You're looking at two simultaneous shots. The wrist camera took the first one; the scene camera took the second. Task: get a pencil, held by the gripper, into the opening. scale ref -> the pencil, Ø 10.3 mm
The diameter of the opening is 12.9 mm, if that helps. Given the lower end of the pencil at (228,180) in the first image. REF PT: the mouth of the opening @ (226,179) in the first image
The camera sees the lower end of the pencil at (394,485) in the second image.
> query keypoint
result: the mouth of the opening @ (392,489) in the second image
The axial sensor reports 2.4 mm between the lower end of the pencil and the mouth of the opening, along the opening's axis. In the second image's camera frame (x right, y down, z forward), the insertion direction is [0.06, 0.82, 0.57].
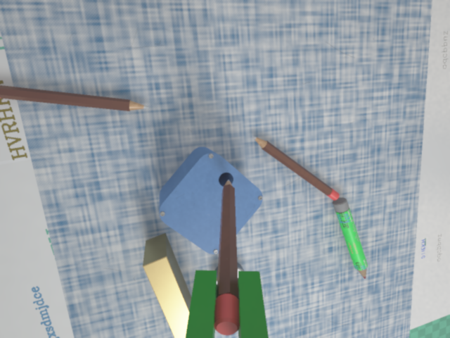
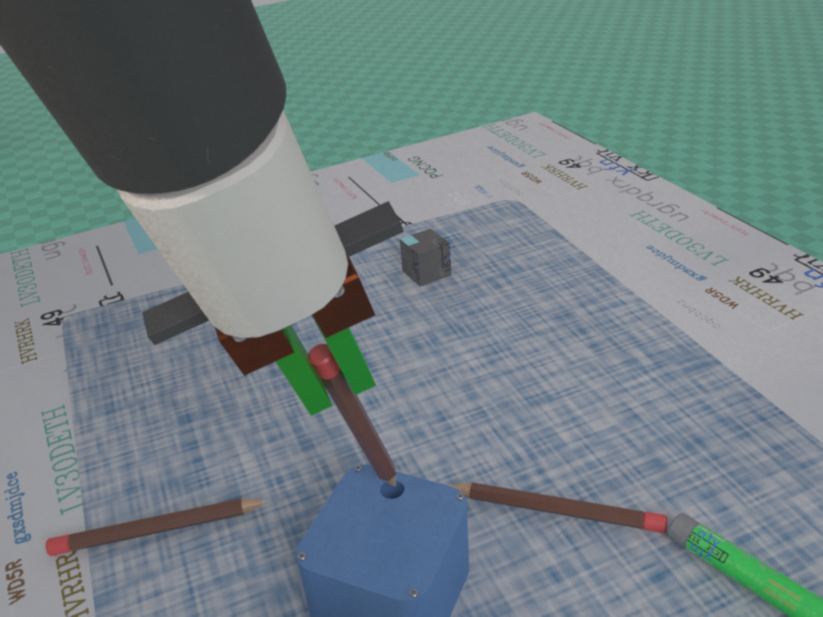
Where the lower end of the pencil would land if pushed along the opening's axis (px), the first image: (227,179)
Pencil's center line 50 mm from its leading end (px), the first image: (228,214)
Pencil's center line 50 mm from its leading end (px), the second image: (370,441)

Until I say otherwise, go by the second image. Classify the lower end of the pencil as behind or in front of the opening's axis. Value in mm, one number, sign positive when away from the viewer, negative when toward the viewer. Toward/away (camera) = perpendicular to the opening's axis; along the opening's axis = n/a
+0.4
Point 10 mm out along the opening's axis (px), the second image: (390,476)

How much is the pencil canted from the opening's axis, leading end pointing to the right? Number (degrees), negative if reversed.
+11

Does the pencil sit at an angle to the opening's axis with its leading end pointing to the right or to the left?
Right
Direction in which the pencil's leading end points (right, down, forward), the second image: [0.22, 0.58, 0.78]

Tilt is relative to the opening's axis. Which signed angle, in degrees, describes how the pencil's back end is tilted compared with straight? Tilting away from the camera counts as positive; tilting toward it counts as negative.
-17°
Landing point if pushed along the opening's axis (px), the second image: (394,488)
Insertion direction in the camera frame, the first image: [-0.24, -0.18, 0.96]
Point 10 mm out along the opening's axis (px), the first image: (229,182)
